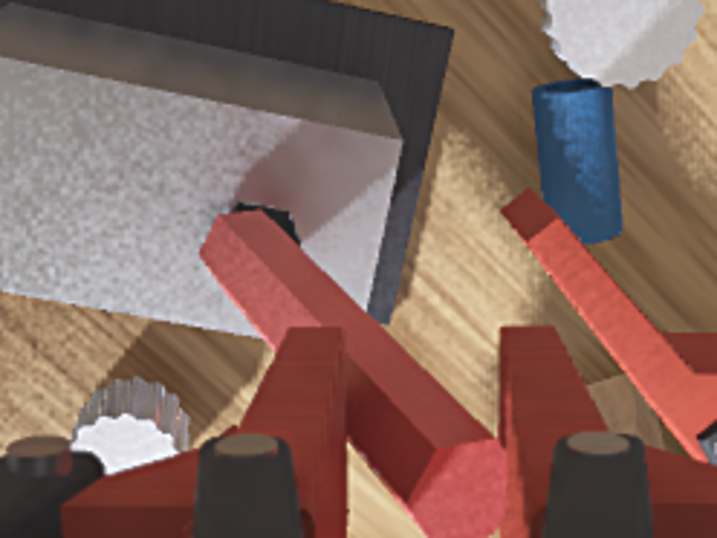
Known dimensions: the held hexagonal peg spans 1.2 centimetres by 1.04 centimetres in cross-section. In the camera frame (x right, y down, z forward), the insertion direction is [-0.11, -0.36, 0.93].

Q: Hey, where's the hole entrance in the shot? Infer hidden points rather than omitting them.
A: [257, 247]

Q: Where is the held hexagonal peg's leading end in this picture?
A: [241, 249]

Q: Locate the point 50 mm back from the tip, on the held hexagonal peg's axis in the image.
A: [373, 393]

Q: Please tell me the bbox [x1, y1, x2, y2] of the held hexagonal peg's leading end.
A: [200, 210, 281, 287]

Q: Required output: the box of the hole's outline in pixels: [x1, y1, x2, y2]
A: [212, 204, 302, 289]

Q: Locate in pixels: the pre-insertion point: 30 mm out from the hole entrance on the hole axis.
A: [253, 311]

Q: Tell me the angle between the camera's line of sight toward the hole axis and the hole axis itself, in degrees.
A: 15 deg

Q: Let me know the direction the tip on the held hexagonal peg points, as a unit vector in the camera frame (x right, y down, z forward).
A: [-0.40, -0.40, 0.82]

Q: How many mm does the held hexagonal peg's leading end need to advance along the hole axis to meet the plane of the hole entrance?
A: Unclear from nearly end-on: roughly 0 to 20 mm. A side view would help.

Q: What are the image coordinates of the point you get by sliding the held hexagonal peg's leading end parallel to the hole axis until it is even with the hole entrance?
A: [241, 243]

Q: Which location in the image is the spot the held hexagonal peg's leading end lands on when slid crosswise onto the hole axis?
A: [257, 252]

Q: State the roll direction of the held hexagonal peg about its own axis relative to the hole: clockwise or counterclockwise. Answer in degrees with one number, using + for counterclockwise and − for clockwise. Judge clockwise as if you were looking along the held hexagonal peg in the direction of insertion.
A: 13

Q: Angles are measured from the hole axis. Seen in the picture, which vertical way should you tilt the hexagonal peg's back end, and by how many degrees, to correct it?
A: Up, 4°

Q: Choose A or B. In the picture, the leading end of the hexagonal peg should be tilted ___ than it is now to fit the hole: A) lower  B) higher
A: A

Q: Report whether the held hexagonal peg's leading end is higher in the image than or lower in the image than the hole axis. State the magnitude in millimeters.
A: higher, 0.5 mm

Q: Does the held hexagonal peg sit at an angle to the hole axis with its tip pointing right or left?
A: left

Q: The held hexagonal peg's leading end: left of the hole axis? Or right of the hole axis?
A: left

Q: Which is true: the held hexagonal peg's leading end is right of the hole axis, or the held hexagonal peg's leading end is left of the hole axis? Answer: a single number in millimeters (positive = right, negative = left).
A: -2.1
